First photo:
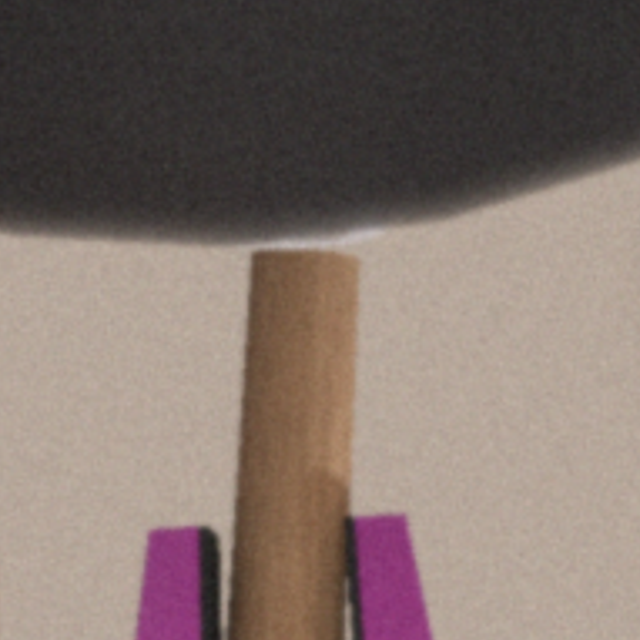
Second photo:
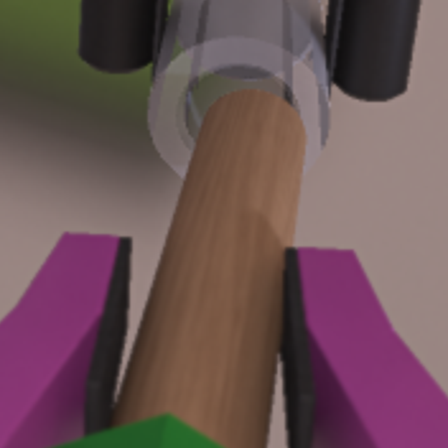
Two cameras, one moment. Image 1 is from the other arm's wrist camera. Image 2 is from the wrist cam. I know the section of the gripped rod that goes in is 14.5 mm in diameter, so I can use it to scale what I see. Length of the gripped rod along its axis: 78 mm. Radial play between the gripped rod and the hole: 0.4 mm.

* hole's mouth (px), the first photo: (287, 235)
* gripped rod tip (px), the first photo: (305, 256)
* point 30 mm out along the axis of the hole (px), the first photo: (295, 471)
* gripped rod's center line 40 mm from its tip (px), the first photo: (288, 578)
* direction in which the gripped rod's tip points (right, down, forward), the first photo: [0.06, -0.96, 0.27]
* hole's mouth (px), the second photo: (238, 119)
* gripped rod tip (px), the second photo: (253, 136)
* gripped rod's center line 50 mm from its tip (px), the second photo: (192, 415)
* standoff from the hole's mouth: 2.8 mm
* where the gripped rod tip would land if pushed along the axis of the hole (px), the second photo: (253, 125)
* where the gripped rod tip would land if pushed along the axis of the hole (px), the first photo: (304, 235)

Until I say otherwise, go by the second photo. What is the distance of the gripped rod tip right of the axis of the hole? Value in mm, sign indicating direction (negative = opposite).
2.2

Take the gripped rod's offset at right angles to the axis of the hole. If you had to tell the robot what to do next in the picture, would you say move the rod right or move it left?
I'd say move it left.

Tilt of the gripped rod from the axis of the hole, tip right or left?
right

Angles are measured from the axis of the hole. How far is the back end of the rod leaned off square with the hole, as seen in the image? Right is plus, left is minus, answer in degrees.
-5°

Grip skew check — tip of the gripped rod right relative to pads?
yes

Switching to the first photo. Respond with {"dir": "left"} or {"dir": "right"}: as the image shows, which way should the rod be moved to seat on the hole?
{"dir": "left"}

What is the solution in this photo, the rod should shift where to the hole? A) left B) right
A
